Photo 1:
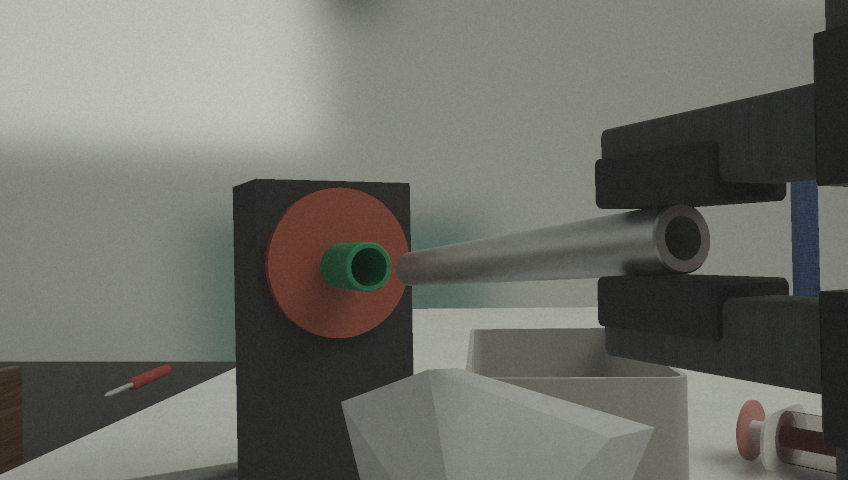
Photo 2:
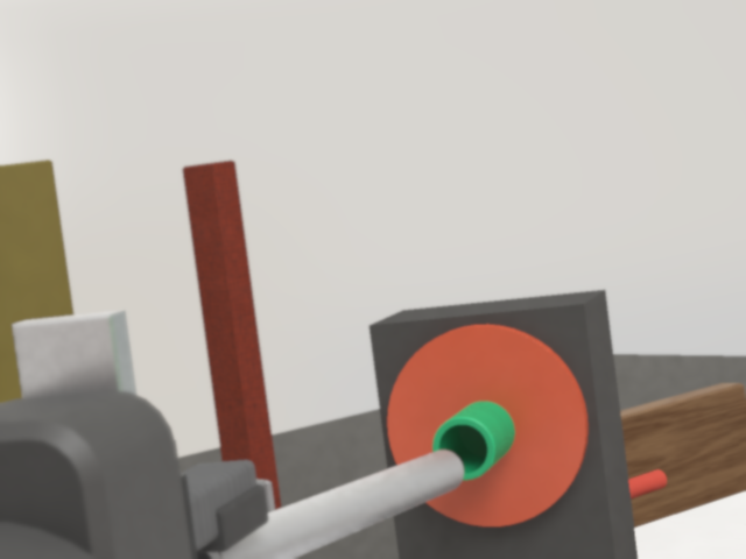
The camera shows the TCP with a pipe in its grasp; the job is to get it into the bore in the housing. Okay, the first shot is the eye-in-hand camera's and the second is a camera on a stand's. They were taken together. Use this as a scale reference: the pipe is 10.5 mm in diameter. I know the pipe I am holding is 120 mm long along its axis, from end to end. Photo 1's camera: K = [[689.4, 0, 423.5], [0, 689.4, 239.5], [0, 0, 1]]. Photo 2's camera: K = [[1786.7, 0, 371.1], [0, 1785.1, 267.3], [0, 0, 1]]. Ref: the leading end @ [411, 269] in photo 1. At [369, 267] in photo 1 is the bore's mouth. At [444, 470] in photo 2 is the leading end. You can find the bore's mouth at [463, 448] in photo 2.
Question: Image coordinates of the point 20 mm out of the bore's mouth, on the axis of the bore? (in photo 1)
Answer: [394, 268]

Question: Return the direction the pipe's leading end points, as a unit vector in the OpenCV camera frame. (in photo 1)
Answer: [-0.35, 0.08, 0.93]

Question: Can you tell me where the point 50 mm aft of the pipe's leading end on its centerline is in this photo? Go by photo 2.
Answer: [358, 505]

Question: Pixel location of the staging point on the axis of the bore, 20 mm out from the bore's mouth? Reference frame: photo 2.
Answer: [444, 464]

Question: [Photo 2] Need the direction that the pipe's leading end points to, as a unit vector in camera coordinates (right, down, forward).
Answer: [0.42, -0.05, 0.91]

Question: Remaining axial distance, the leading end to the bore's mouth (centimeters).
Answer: 2.81 cm

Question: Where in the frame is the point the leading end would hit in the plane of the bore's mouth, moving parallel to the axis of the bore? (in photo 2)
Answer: [470, 449]

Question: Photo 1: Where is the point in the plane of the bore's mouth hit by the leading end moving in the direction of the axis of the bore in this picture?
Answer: [374, 267]

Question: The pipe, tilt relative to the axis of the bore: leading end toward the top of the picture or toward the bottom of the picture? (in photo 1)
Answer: down

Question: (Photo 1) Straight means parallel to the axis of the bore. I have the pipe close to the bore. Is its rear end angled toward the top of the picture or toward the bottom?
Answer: Top

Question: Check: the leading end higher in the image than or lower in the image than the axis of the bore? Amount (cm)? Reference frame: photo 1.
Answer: 0.00 cm

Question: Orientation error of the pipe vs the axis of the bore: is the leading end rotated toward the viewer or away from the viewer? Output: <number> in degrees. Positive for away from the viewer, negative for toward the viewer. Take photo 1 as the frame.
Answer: 8.0

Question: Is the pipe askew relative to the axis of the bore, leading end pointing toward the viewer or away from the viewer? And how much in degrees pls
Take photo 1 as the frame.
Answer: away, 8.0°

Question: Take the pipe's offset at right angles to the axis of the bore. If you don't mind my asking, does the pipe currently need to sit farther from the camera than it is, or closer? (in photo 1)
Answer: closer
